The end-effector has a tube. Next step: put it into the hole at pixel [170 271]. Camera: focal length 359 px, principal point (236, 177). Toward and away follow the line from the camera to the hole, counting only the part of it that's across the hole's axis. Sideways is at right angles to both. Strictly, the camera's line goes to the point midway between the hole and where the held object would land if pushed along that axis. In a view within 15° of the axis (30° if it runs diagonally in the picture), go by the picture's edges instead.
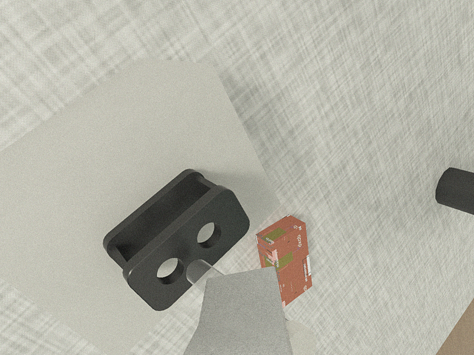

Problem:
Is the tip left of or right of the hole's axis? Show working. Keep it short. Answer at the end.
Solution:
Tip at (196, 270), hole at (170, 271)
Gap along the axis ≈ 6.9 mm
Pushed straight in, it lands at (188, 263)
Its miss has a component of 18.7 px right
Scale that way ≈ 2.37 px/mm
Offset = 18.7 / 2.37 = 7.9 mm
Final answer: right
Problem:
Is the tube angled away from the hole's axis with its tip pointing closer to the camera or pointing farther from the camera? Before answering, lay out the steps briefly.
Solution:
If it were straight, the tube would be seen about 43° from end-on
It's seen about 36° from end-on
Its tail end leans 43 - 36 = 7° closer to the camera, so its tip points farther from the camera
Final answer: farther
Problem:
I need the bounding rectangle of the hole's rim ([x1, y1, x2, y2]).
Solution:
[157, 258, 183, 284]
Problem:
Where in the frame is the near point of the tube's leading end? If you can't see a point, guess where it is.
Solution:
(190, 263)
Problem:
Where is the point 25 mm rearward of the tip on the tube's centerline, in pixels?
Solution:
(227, 294)
